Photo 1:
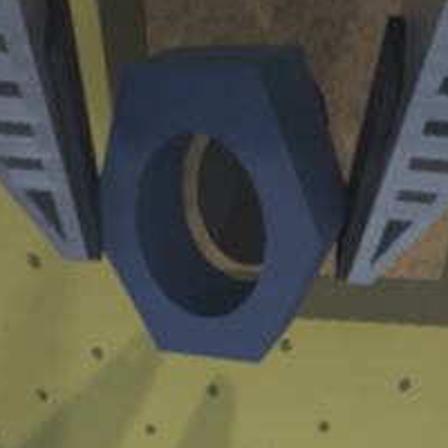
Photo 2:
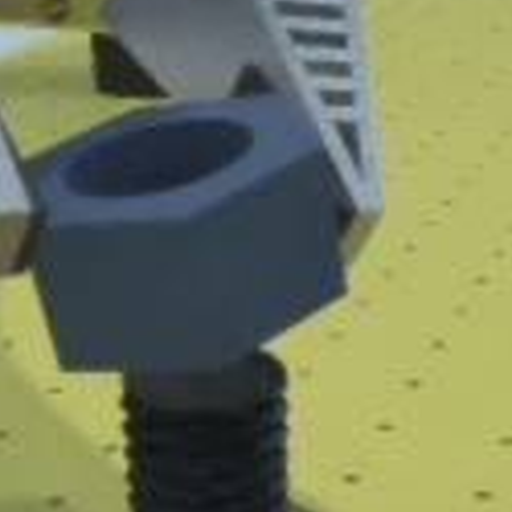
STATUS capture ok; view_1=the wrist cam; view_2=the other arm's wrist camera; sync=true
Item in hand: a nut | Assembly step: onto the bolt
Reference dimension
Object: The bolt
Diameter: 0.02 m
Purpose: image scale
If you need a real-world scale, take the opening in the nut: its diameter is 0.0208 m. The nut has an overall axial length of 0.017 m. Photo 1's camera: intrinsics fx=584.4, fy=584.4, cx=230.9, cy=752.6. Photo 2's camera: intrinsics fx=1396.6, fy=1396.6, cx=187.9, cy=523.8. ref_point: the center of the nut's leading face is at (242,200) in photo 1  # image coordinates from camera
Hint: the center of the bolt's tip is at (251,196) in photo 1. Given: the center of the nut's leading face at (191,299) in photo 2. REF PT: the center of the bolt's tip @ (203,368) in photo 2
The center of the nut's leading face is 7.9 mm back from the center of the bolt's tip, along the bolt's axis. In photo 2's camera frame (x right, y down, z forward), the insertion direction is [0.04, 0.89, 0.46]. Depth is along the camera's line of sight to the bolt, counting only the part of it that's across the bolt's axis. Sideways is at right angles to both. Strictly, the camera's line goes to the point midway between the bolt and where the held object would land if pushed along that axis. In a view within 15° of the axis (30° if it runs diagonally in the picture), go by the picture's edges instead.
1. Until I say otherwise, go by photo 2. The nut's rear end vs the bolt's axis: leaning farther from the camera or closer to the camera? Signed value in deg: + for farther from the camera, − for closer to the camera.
-7
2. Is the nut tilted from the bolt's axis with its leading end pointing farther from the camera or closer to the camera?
farther
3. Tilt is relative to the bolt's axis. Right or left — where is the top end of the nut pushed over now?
It is pushed over to the left.
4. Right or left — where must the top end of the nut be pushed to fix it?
It must be pushed to the right.
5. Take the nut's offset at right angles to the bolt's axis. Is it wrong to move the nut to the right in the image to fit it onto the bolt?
No
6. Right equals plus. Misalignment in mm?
-1.0 mm
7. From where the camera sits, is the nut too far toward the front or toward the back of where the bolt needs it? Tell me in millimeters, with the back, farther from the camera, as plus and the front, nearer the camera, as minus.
+1.0 mm
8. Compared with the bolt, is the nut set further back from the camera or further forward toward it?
Further back
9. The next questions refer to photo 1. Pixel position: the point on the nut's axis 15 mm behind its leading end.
(204,230)
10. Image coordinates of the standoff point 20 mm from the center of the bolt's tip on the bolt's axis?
(230,237)
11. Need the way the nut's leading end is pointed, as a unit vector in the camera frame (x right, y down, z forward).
[0.38, -0.78, 0.51]
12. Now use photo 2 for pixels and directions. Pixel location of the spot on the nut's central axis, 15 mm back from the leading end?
(161,174)
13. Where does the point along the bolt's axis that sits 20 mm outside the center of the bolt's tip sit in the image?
(195,195)
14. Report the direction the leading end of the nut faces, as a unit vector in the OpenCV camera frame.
[0.21, 0.80, 0.56]
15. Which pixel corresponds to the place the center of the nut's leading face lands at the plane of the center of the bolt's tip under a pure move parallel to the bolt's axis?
(194,366)
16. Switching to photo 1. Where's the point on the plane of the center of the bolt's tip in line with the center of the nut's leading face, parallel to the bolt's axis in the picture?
(249,185)
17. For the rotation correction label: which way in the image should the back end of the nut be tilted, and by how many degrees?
Right, 10°
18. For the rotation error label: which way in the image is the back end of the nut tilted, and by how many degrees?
Left, 10°
